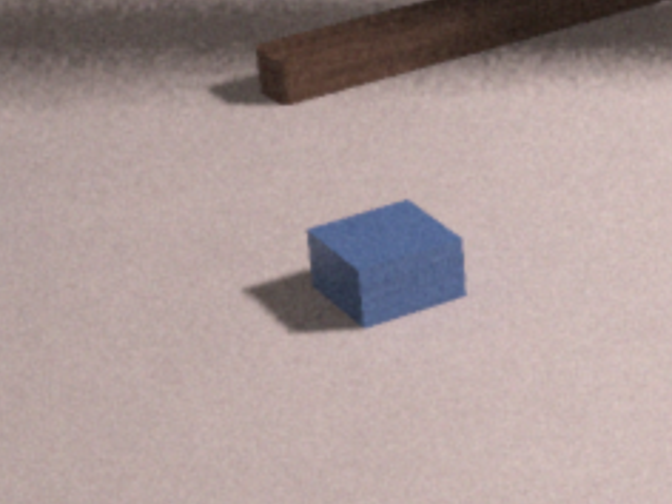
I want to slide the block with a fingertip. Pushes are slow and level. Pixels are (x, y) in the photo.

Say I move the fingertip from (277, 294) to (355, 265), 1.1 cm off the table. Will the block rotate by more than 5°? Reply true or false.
false
